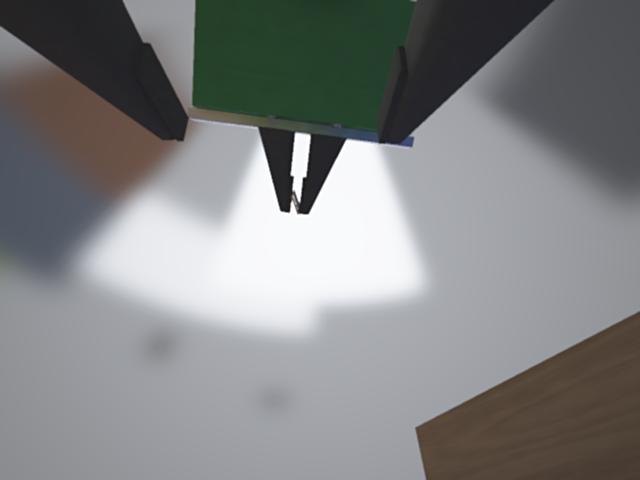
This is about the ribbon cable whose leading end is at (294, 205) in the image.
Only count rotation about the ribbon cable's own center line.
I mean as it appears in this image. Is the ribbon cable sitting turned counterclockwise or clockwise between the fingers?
Counterclockwise
